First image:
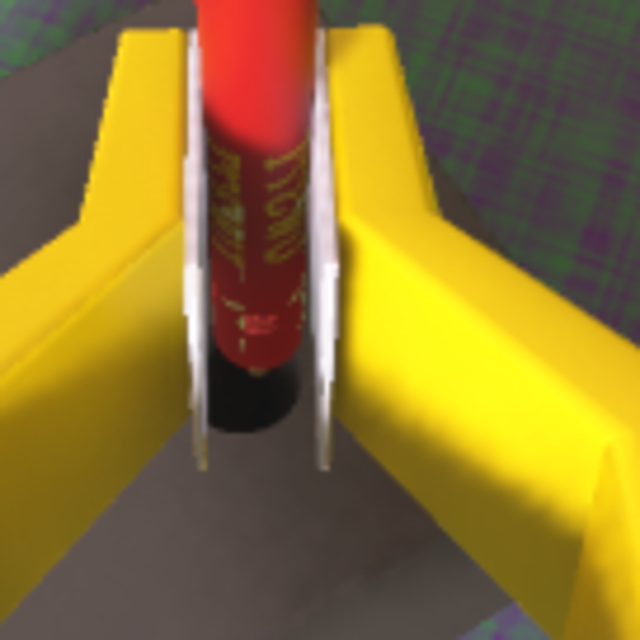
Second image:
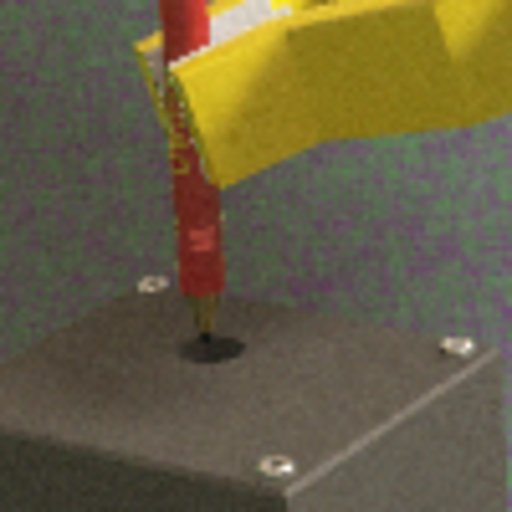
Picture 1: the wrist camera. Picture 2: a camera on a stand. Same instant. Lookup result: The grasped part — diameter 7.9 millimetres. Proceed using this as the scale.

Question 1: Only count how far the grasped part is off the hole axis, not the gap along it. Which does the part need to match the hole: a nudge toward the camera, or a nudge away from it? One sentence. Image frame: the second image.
It needs a nudge toward the camera.
